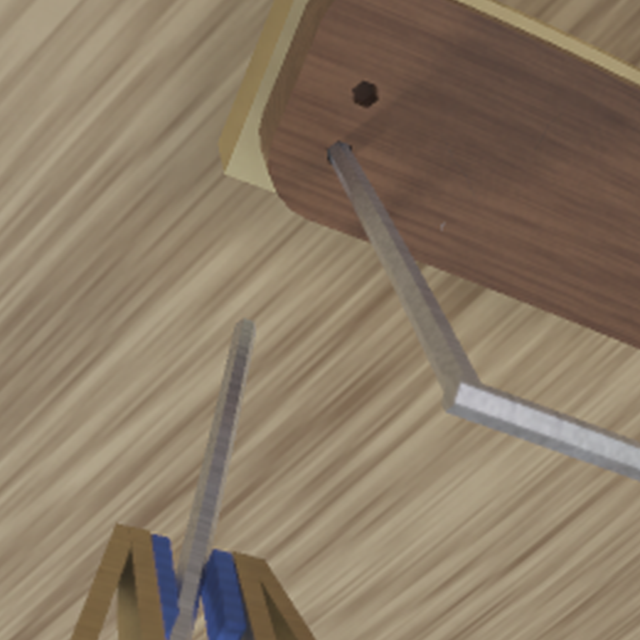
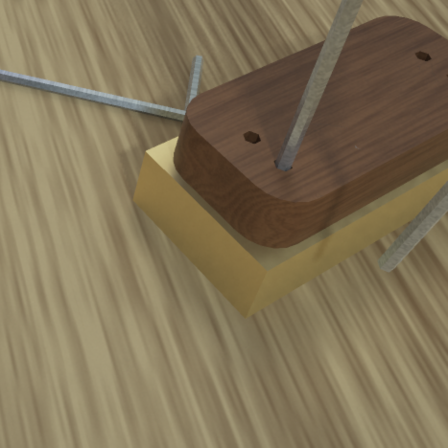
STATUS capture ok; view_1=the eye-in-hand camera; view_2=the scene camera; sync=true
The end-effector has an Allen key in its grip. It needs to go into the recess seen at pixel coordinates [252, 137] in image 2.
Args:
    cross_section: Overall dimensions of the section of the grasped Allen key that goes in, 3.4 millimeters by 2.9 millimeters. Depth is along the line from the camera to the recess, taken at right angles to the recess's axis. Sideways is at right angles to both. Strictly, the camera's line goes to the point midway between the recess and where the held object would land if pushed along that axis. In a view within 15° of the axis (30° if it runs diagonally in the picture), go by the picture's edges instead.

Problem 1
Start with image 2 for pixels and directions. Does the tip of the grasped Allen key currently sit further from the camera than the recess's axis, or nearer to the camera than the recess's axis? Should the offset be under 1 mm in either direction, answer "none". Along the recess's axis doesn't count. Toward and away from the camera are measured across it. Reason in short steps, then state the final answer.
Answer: Image 2: leading end at (385, 264), recess at (252, 137)
Image 1: leading end at (246, 327), recess at (365, 94)
Let g be the gap along the axis, d the offset away from image 2's camera, and s the offset to the right in image 2
s ≈ 33.9 mm
In image 2 it looks -14.7 mm out along the axis: 0.75 g + 0.65 d - 0.07 s = -14.7
In image 1 it looks -34.9 mm across the axis (right is positive): 0.83 d - 0.56 s = -34.9
Solving: g = 0.2 mm, d = -19.2 mm
So: Nearer
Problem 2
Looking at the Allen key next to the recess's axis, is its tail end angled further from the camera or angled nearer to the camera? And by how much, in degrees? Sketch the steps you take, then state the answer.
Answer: If it were straight, the Allen key would be seen about 45° from end-on
It's seen about 35° from end-on
Its tail end leans 45 - 35 = 10° nearer to the camera, so its leading end points further from the camera
So: Nearer, 10 deg
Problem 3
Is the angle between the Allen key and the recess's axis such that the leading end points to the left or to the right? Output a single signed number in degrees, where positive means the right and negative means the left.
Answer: -4
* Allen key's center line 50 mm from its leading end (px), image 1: (198, 542)
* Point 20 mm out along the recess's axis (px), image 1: (393, 131)
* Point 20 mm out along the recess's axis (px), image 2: (277, 69)
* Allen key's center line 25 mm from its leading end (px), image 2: (443, 201)
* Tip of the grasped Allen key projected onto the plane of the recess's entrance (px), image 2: (384, 266)
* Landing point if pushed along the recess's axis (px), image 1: (245, 325)
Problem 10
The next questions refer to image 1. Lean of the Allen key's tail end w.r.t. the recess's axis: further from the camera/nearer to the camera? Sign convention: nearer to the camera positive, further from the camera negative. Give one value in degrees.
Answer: -1
